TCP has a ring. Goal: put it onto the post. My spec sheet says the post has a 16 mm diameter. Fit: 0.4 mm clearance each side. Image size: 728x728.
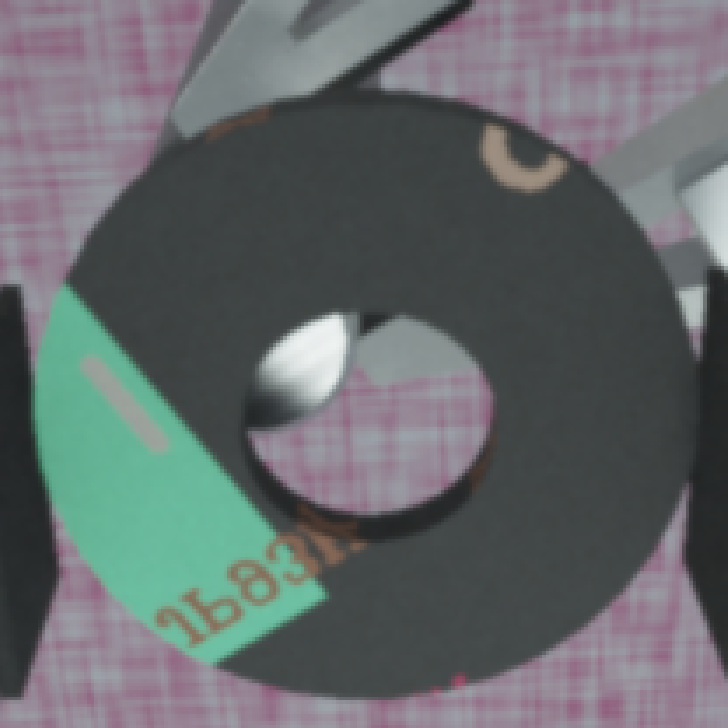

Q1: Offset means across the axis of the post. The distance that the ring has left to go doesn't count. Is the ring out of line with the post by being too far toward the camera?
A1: No
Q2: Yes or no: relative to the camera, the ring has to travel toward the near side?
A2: Yes
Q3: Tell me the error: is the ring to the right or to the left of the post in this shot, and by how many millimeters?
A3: To the right, 9 millimeters
